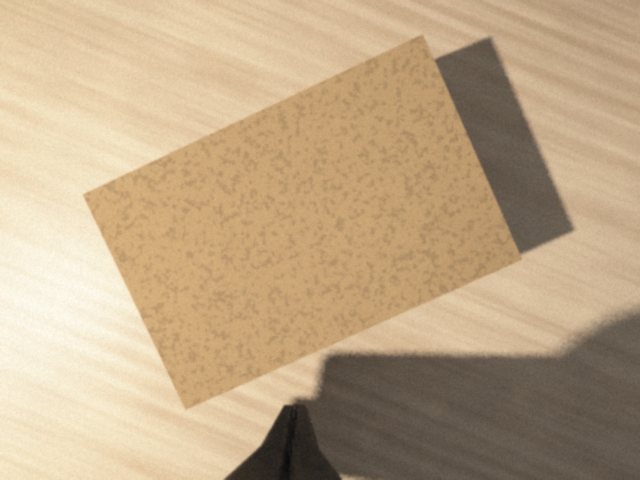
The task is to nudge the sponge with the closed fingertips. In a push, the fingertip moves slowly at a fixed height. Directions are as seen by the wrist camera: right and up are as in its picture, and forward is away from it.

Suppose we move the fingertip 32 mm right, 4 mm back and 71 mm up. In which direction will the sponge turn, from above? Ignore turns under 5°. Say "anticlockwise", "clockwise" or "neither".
anticlockwise

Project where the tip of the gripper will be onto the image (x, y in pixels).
(393, 213)

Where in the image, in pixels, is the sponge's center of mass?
(303, 226)

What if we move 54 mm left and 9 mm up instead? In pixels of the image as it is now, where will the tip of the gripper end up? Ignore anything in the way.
(136, 398)

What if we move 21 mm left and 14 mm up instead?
(231, 384)

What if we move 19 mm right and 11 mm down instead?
(352, 458)

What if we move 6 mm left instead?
(278, 425)

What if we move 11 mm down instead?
(295, 457)

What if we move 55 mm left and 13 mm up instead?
(133, 386)
